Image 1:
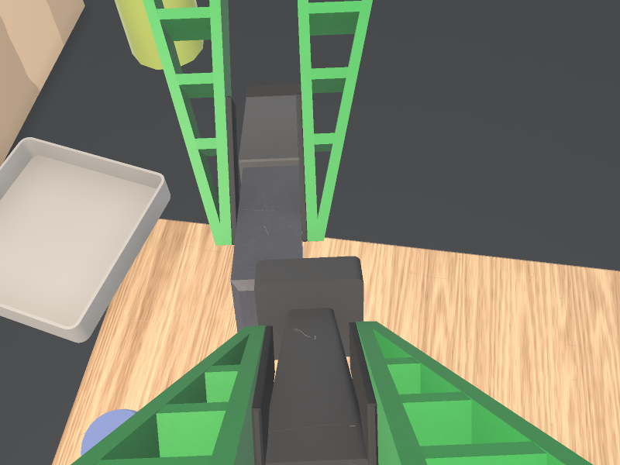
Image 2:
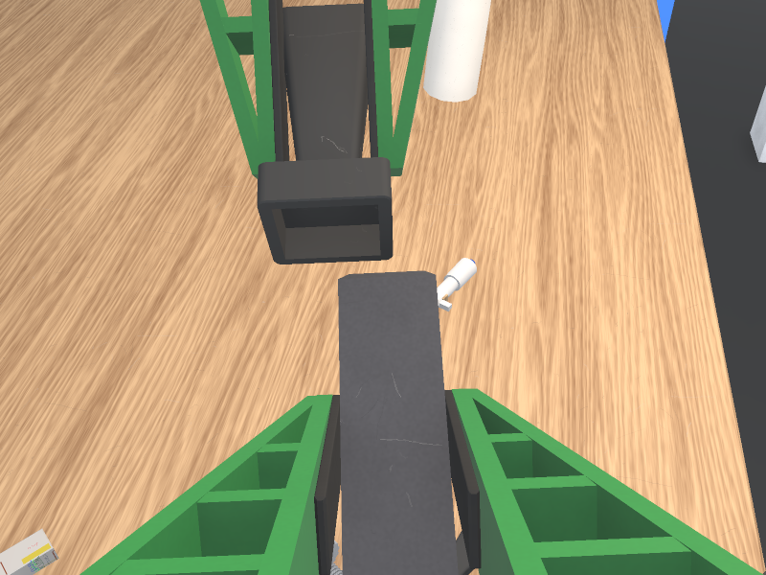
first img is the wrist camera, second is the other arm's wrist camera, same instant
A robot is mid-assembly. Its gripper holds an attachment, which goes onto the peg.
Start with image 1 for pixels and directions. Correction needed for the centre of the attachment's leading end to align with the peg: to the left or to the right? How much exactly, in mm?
left, 10.2 mm

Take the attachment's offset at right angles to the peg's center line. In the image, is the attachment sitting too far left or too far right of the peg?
Right

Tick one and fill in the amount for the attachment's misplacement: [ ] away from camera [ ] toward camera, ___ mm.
Toward camera, 11.1 mm

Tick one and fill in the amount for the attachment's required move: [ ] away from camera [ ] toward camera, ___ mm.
Away from camera, 11.1 mm

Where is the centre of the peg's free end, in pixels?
(269, 311)

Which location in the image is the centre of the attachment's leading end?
(309, 297)

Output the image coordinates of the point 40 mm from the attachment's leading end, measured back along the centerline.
(315, 434)

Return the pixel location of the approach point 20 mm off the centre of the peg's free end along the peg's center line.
(267, 368)

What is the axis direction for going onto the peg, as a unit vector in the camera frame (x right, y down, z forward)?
[-0.03, -0.58, 0.81]

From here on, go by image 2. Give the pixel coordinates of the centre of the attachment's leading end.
(329, 233)

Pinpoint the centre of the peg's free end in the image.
(387, 288)

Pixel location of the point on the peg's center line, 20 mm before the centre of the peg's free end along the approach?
(383, 203)

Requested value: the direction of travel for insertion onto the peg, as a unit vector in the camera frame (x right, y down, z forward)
[0.04, 0.90, -0.44]

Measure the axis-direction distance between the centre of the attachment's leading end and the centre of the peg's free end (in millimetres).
7.2 mm

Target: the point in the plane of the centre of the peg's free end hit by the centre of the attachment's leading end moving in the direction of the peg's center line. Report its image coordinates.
(329, 266)

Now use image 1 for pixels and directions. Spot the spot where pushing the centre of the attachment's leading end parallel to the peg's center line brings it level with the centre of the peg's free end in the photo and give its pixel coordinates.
(308, 278)

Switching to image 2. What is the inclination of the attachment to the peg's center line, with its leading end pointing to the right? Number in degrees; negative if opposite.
0

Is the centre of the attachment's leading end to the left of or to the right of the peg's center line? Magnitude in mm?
left, 11.1 mm

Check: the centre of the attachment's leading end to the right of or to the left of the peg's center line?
left
